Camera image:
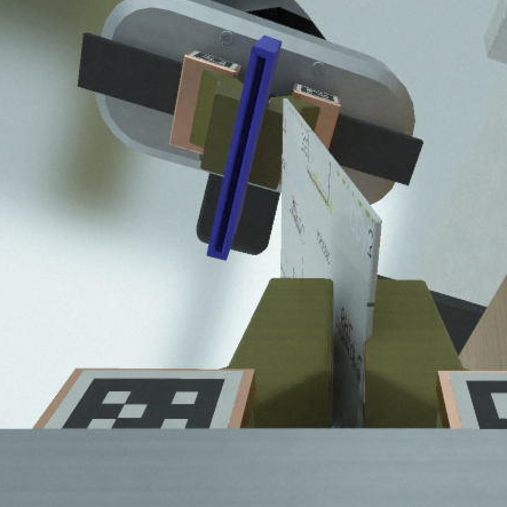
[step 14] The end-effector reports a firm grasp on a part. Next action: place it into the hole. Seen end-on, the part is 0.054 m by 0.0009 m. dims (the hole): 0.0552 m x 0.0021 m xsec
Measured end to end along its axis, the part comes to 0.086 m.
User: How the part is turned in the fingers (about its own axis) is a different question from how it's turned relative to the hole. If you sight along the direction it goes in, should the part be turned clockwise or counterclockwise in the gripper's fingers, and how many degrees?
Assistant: Counterclockwise, 3 degrees

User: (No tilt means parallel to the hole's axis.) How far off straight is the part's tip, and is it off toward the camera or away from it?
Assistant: 3°, away from the camera

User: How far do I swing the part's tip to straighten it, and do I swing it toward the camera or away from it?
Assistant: 3°, toward the camera

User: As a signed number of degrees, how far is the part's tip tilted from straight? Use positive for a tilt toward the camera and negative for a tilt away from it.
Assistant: -3°

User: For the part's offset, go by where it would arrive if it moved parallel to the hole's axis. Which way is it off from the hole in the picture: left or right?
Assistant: Right

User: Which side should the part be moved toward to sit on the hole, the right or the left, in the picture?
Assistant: left

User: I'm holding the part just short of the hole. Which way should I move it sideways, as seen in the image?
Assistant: Left.

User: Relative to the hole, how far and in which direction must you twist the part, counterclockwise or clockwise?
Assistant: Twist it 13° clockwise.

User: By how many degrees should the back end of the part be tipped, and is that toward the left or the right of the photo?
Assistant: 9°, toward the left.

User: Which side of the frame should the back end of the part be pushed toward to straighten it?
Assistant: Left

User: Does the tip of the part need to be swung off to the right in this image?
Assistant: Yes.

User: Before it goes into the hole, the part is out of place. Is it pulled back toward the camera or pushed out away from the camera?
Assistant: Pushed out
